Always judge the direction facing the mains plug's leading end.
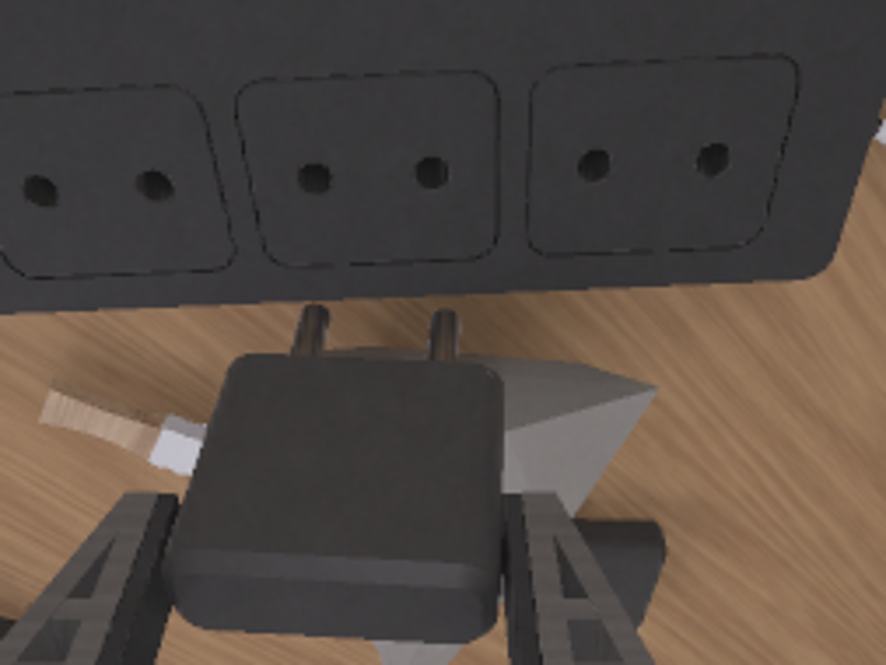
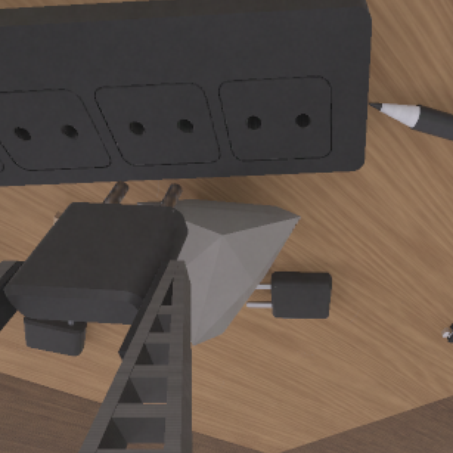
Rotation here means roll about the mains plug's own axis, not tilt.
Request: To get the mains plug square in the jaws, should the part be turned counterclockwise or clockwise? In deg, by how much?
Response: 0 degrees
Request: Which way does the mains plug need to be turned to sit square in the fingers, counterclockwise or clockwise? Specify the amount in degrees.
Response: 0 degrees
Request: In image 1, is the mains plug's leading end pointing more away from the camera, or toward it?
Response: Away
